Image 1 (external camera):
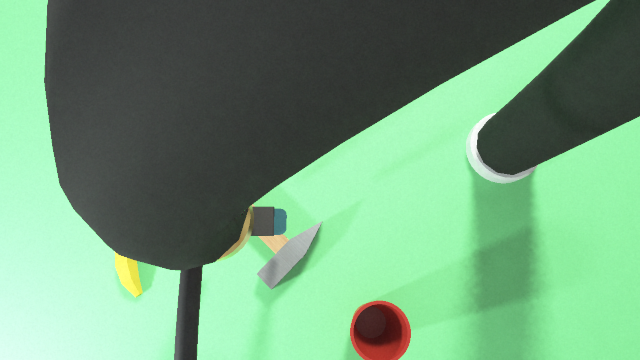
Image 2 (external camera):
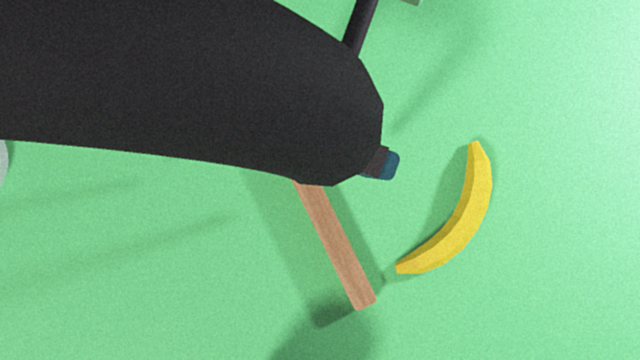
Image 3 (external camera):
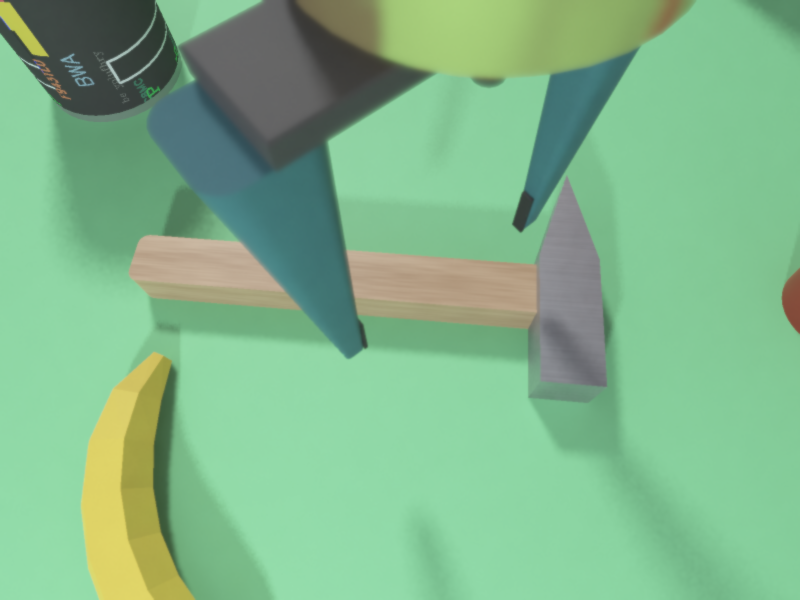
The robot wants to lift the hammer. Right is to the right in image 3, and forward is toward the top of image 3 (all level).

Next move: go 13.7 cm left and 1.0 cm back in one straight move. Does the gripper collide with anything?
No
